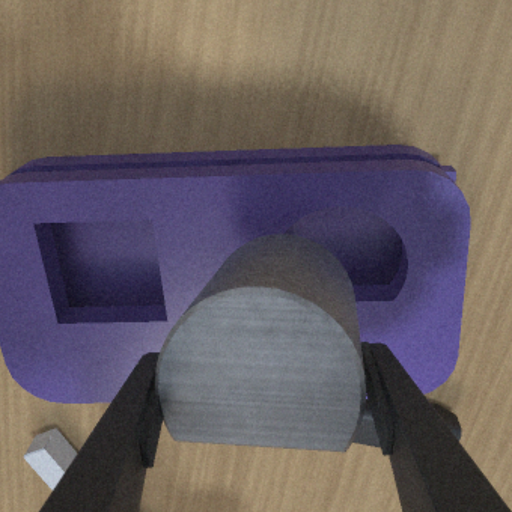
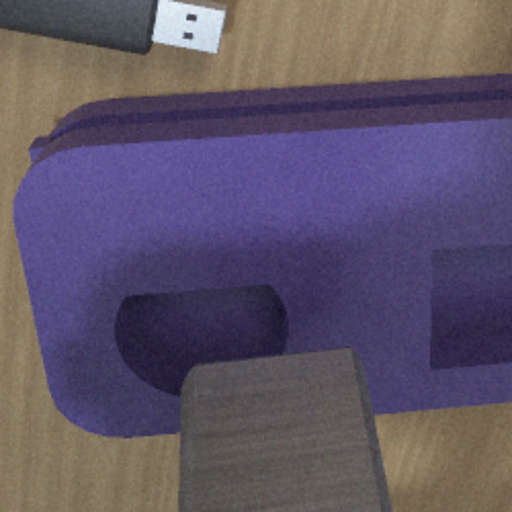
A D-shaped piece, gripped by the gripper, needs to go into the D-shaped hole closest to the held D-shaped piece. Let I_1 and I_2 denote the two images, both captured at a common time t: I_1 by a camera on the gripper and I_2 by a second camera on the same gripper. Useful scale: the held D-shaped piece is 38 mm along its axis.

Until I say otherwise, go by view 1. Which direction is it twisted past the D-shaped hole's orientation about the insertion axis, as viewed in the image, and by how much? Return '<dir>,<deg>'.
clockwise,2
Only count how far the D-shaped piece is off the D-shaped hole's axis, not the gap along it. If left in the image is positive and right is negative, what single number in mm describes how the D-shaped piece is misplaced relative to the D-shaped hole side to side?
+13.4 mm
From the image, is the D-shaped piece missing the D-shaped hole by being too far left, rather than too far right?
Yes
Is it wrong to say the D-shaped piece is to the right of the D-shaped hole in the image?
Yes
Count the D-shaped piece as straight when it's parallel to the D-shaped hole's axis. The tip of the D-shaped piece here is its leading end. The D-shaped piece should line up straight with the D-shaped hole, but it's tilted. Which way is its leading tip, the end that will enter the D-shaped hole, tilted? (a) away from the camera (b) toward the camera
a
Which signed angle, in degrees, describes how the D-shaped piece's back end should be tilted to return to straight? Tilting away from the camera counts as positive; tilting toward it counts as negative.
+15°
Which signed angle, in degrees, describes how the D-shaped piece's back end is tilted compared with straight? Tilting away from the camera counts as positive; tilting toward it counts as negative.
-15°
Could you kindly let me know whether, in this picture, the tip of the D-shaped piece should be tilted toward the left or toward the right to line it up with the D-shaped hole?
The tip should be tilted toward the left.
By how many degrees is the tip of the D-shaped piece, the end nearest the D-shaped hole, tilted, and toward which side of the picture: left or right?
3° to the right
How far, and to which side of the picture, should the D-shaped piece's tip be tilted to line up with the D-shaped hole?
3° to the left
